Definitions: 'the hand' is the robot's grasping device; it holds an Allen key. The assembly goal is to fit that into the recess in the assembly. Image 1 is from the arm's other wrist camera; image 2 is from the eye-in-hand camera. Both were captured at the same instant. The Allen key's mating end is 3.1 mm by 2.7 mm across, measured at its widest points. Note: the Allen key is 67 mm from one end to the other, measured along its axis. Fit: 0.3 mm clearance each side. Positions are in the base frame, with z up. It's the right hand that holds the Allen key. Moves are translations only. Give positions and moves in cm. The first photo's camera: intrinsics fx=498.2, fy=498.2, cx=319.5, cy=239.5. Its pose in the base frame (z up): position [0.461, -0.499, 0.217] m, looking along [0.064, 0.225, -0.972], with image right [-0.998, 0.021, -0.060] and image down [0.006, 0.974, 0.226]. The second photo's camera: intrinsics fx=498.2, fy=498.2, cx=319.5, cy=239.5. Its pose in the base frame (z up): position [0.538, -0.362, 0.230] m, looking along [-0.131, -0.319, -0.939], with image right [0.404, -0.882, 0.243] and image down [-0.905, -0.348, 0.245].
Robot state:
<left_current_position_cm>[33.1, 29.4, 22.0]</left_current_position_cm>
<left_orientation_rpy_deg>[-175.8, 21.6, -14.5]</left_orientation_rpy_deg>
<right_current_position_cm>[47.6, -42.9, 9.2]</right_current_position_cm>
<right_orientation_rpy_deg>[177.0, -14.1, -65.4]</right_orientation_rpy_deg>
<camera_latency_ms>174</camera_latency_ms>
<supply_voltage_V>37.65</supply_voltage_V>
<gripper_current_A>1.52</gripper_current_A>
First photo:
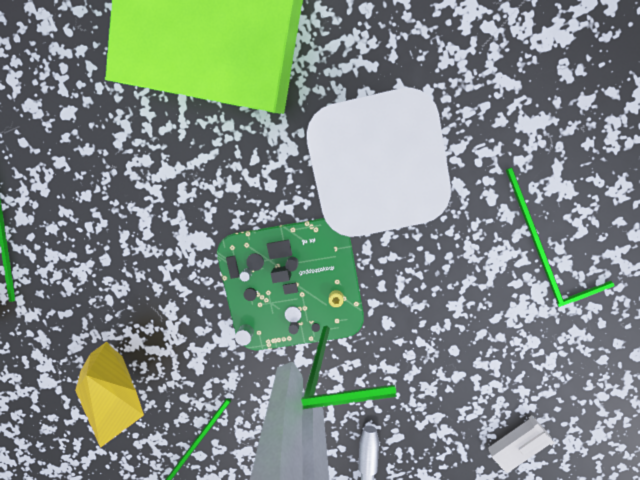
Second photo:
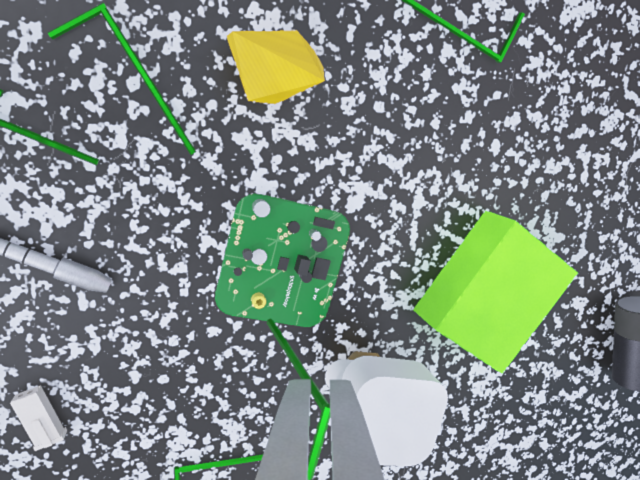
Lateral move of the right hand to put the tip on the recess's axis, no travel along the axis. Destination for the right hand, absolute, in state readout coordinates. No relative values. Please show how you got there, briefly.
Now at [47.6, -42.9, 9.2]
Move by [-0.3, -0.1, 0.0]
x: 47.6 - 0.3 = 47.3
y: -42.9 - 0.1 = -43.0
z: 9.2 + 0.0 = 9.2
Final answer: [47.3, -43.0, 9.2]
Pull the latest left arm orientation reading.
[-175.8, 21.6, -14.5]
